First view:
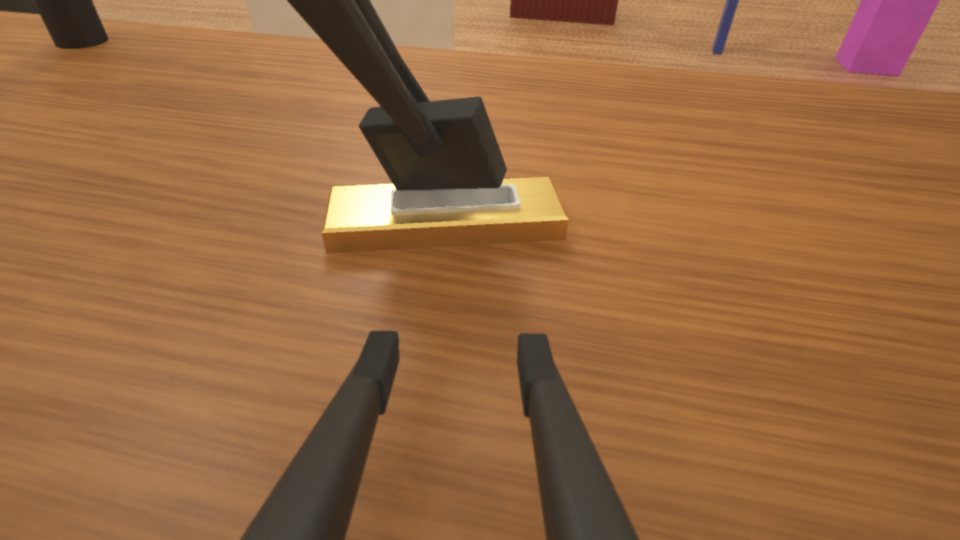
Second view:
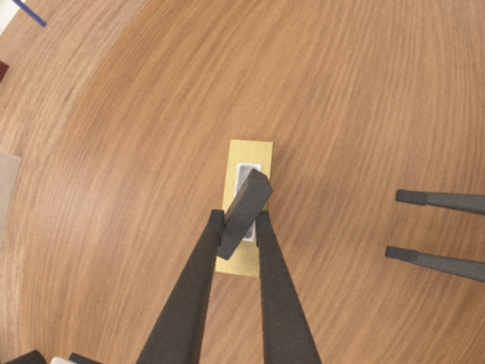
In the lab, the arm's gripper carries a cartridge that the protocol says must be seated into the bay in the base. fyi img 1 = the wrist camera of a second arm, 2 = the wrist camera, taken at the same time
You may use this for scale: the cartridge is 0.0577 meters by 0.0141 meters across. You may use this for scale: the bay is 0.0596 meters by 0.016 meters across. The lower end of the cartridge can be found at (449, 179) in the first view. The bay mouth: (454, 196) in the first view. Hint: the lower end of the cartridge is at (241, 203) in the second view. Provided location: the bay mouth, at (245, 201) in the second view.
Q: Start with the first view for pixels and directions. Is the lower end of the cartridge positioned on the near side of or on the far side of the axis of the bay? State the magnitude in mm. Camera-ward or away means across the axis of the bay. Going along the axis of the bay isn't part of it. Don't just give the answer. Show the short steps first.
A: Leading end at (449, 179), bay at (454, 196)
Gap along the axis ≈ 8.6 mm
Pushed straight in, it lands at (450, 194)
Its miss has a component of 1.7 px to the far side
Scale that way ≈ 1.07 px/mm
Offset = 1.7 / 1.07 = 1.6 mm
=> far side, 1.6 mm

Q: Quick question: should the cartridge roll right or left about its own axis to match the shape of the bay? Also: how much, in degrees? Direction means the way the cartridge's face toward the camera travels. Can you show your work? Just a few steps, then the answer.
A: Across its leading end, its midline runs from (400, 181) to (503, 178)
Matched to the bay, that would run from (396, 198) to (504, 160)
So it's rolled about 25° left
=> right, 25°

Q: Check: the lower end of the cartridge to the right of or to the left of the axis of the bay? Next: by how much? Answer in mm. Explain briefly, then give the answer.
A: Leading end at (449, 179), bay at (454, 196)
Gap along the axis ≈ 8.6 mm
Pushed straight in, it lands at (450, 194)
Its miss has a component of 4.6 px left
Scale that way ≈ 2.0 px/mm
Offset = 4.6 / 2.0 = 2.3 mm
=> left, 2.3 mm

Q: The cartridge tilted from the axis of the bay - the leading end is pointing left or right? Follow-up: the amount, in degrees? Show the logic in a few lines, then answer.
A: Leading end at (449, 179)
10 mm back along its center line: (442, 164)
If it were straight, that would be at (449, 161)
The difference has a component of 6.9 px left
At about 2.1 px/mm, that's 6.9 / 2.1 = 3.3 mm
Its tail end leans asin(3.3 / 10) = 19° that way, so its leading end points right
=> right, 19°

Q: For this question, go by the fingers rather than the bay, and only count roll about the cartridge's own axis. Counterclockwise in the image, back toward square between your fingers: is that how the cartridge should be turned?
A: Yes

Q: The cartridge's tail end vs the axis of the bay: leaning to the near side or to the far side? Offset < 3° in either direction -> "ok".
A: near side

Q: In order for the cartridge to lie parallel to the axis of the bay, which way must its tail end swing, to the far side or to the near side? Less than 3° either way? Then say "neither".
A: far side

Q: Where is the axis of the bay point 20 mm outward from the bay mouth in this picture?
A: (454, 160)

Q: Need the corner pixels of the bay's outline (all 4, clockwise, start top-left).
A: (394, 190), (511, 185), (516, 202), (394, 208)

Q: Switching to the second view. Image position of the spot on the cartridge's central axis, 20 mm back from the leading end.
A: (240, 211)

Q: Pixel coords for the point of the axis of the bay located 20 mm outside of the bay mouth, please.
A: (242, 199)

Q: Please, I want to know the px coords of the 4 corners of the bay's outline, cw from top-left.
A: (240, 164), (259, 166), (251, 238), (232, 236)

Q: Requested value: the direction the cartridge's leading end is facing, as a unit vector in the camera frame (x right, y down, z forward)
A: [0.00, -0.22, 0.98]

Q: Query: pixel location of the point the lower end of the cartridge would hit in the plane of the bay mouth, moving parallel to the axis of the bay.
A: (243, 203)

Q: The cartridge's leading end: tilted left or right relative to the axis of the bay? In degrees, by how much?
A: left, 6°

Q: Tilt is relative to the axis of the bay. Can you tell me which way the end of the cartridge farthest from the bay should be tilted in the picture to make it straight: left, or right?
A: Left
